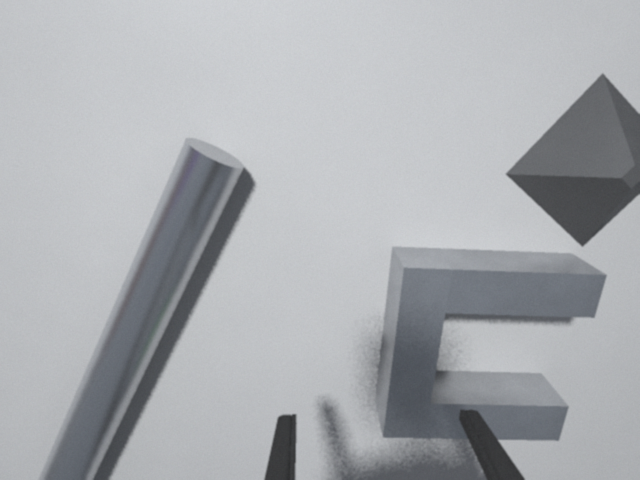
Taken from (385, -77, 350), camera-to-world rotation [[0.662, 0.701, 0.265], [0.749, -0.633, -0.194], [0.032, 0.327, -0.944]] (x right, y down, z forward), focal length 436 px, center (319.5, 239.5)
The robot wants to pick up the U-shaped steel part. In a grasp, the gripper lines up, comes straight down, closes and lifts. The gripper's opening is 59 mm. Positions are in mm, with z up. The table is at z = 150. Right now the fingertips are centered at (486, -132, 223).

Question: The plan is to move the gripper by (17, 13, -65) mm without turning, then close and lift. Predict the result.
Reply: It's held firmly, and lifts cleanly.

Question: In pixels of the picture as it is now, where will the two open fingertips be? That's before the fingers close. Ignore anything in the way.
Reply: (340, 332) and (456, 330)

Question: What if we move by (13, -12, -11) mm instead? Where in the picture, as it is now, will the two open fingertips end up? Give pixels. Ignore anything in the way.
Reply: (296, 435) and (444, 431)

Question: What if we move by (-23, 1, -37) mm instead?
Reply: (262, 322) and (400, 320)
